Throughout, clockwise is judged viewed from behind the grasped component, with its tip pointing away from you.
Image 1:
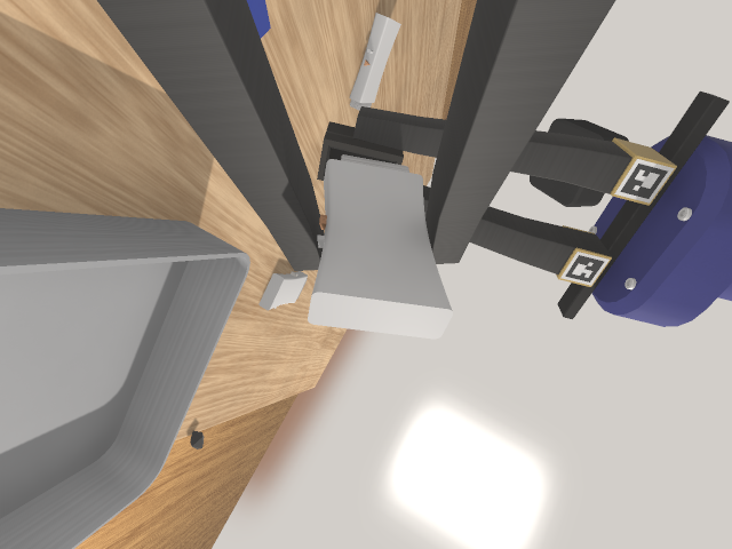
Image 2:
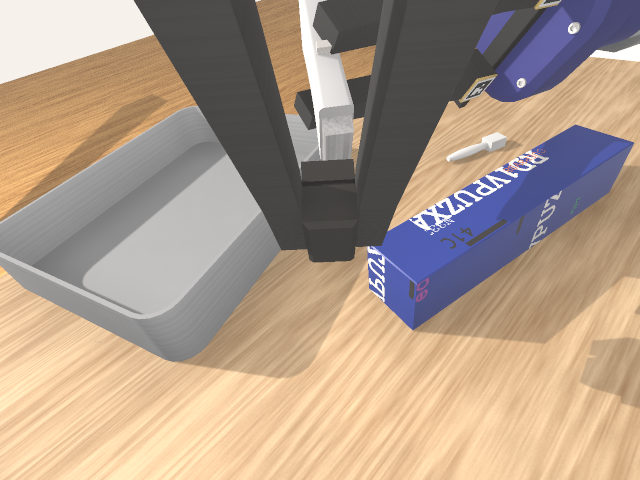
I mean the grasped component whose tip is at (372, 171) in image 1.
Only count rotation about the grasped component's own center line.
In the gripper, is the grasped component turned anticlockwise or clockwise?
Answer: clockwise
